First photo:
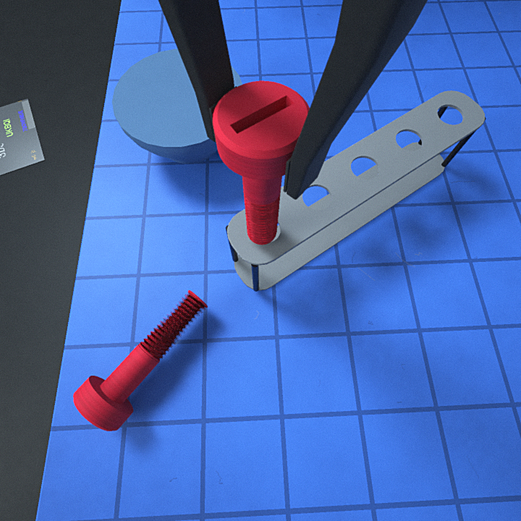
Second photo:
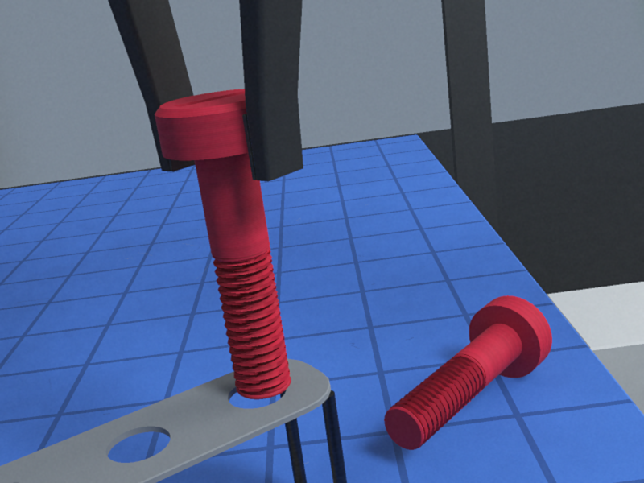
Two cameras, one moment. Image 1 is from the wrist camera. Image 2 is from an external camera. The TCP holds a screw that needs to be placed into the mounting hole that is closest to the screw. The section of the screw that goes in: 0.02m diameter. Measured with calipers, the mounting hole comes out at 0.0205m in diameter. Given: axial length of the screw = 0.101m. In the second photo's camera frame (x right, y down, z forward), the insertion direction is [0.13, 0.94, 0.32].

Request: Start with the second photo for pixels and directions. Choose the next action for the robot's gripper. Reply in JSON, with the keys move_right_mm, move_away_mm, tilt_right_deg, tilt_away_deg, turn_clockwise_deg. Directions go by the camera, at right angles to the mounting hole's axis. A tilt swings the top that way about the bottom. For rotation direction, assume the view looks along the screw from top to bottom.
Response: {"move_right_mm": -2.7, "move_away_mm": -2.2, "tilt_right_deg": 0, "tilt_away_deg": 0, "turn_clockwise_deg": 0}
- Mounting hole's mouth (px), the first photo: [265, 229]
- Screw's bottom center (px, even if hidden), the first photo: [261, 231]
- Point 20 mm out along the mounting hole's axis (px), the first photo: [265, 214]
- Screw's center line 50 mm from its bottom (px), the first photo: [262, 189]
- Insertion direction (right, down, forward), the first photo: [0.00, 0.36, 0.93]
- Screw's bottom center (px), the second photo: [263, 386]
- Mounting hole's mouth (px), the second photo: [257, 393]
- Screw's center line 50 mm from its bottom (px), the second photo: [241, 252]
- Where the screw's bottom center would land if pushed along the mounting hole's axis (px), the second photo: [264, 388]
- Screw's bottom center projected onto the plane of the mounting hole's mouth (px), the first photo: [261, 232]
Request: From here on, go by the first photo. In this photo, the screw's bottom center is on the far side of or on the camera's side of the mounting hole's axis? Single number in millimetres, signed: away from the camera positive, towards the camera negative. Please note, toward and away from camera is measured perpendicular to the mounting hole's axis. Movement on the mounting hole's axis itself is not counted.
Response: -3
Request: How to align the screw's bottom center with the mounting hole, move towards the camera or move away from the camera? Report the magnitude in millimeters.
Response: Away, 3 mm
